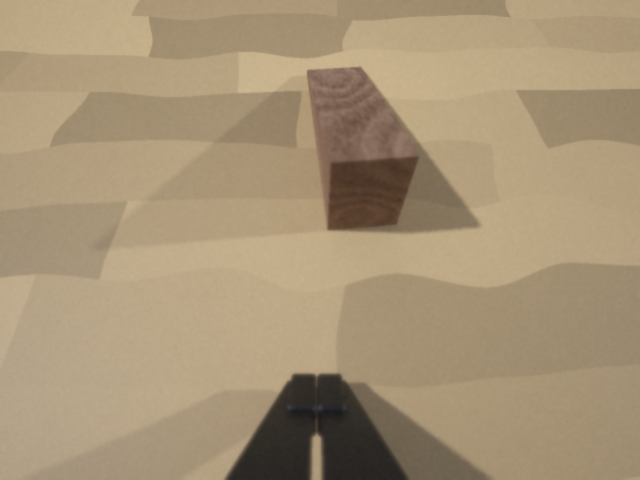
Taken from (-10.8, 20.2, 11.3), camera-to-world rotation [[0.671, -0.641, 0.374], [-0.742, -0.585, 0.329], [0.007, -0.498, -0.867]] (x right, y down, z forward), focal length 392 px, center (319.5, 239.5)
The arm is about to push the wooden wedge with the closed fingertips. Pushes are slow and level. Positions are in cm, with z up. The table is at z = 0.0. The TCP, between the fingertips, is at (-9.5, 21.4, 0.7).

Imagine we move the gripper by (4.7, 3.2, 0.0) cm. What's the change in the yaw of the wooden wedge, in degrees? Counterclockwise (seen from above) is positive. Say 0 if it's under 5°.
0

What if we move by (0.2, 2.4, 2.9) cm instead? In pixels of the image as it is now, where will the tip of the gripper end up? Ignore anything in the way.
(242, 276)

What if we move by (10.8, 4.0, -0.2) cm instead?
(424, 104)

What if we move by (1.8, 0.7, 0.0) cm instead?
(340, 319)
